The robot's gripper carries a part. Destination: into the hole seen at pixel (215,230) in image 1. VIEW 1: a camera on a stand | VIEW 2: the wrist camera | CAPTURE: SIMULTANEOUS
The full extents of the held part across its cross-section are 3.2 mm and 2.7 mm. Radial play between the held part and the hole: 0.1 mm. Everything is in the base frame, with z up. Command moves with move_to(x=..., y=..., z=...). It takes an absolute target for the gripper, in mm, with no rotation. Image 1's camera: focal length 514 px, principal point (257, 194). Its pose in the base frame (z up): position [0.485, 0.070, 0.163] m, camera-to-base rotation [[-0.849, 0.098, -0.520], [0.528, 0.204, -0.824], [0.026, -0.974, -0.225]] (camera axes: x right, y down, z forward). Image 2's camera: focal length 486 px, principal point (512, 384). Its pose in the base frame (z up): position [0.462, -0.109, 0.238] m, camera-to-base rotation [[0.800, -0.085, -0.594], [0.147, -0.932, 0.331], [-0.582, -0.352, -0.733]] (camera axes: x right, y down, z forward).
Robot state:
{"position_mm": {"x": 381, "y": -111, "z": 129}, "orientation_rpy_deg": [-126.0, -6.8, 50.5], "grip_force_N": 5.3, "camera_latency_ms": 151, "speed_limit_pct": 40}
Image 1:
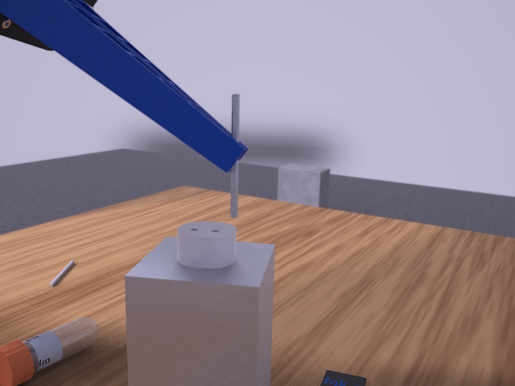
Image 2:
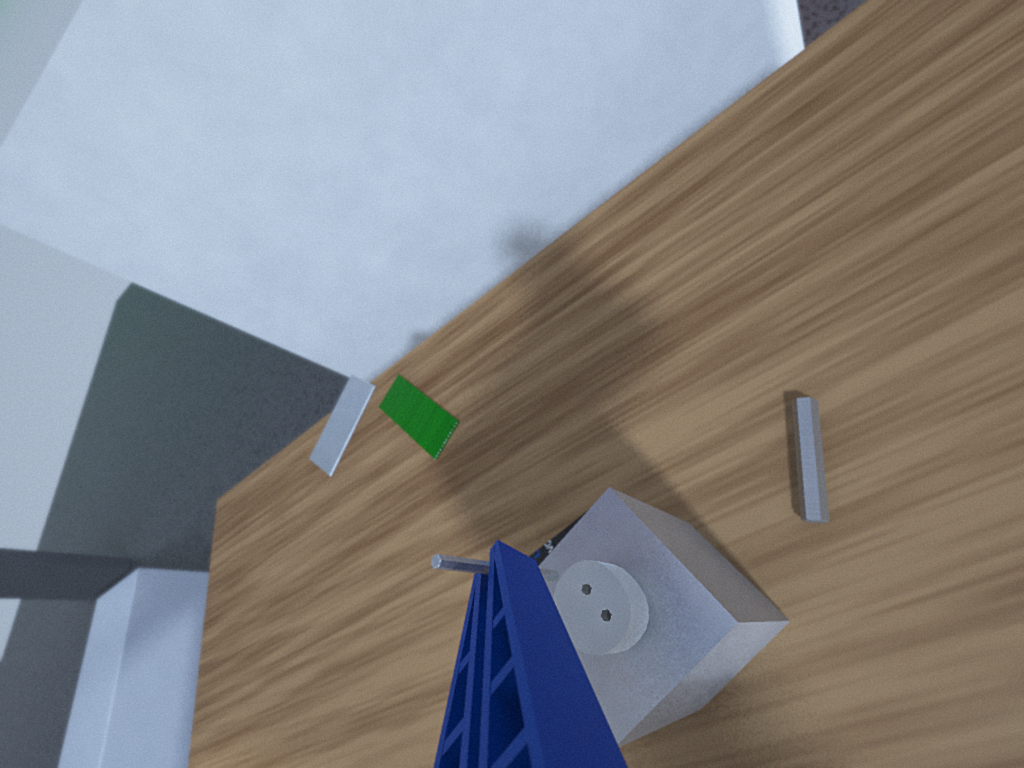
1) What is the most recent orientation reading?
[-126.0, -6.8, 50.5]

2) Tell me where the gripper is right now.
{"x": 381, "y": -111, "z": 129}

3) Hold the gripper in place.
move_to(x=381, y=-111, z=129)
